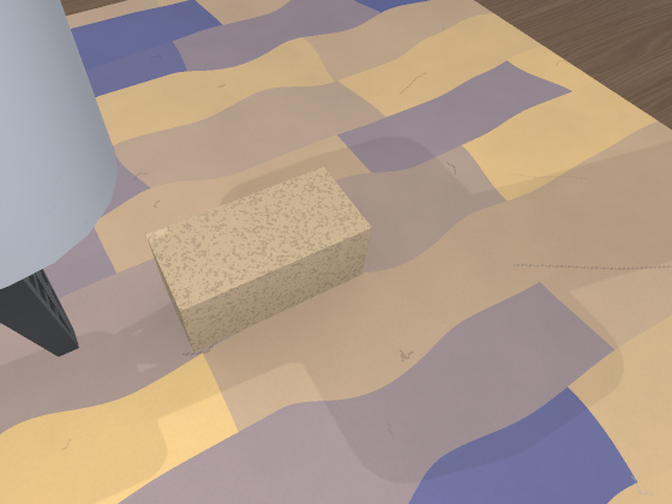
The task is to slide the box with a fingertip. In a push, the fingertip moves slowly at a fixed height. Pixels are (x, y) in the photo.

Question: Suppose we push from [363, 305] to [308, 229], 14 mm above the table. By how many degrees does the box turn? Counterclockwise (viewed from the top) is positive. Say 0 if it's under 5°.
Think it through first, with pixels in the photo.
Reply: In the photo, it goes mostly up.
The center of mass is at [261, 256].
The push's line passes right of the center of mass.
Pushing up, right of the center of mass, turns it counterclockwise.
Answer: 32
